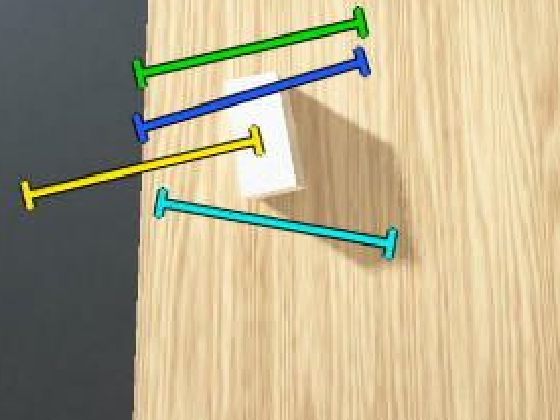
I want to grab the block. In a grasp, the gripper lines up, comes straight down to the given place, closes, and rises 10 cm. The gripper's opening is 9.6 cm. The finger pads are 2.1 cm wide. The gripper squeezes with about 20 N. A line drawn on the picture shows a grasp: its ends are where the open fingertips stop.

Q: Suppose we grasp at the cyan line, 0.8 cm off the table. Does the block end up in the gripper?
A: No.
